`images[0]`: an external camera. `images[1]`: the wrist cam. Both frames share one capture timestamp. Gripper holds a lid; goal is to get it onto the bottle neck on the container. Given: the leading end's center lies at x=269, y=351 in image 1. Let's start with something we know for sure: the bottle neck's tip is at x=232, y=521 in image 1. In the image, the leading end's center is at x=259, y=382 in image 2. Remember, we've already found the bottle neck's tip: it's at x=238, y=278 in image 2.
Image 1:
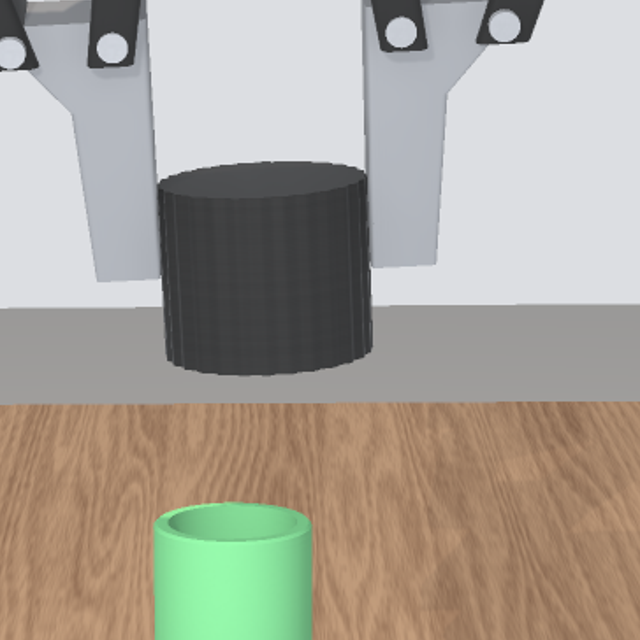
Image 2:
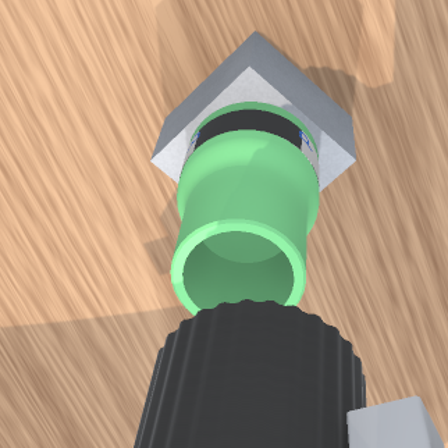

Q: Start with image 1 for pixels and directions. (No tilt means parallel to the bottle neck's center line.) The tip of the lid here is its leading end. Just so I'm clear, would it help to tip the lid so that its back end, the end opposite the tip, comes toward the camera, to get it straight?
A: No

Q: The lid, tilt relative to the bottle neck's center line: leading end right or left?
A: right

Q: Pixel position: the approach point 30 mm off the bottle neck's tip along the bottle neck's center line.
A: x=231, y=336

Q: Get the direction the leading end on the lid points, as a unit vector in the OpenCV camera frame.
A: [0.06, 0.96, 0.29]

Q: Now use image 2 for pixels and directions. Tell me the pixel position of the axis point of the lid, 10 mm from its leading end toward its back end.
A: x=253, y=437

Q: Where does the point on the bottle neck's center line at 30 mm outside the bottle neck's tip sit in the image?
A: x=222, y=404

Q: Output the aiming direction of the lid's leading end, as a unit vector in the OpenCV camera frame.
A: [0.05, -0.41, 0.91]

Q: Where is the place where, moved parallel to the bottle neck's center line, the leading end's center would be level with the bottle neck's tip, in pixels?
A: x=267, y=269

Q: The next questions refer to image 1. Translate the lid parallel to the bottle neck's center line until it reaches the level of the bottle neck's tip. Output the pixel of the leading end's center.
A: x=269, y=521

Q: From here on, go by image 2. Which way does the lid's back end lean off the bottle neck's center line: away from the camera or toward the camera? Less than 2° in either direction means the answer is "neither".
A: away

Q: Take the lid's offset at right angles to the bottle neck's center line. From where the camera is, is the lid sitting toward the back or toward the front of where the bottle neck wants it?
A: front

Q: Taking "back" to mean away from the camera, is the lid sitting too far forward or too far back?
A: too far forward
